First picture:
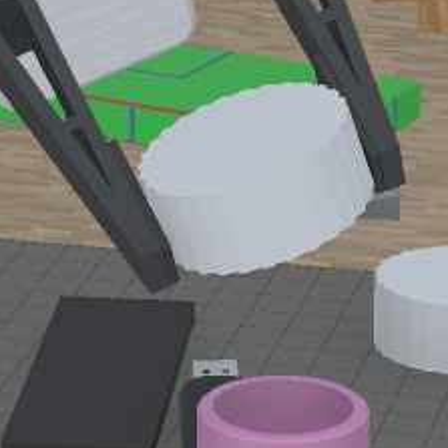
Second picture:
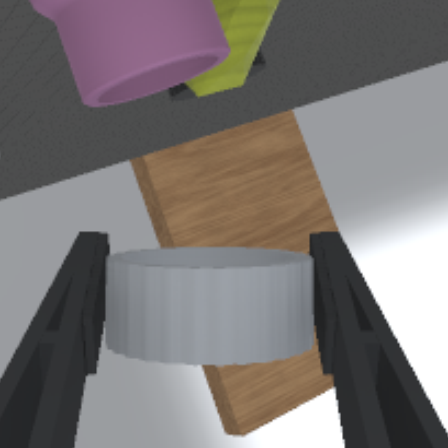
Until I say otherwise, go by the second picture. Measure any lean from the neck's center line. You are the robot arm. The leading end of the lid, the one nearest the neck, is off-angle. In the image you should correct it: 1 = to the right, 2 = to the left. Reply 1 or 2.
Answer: 2
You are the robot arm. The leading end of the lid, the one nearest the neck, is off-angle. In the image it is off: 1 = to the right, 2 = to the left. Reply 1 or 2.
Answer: 1
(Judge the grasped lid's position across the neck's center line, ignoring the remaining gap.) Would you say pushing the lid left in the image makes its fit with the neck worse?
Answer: Yes
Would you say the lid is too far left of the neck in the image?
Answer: Yes
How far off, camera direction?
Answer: 2 mm too close to the camera.
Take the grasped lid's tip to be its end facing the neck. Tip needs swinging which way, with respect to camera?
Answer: Away from the camera.
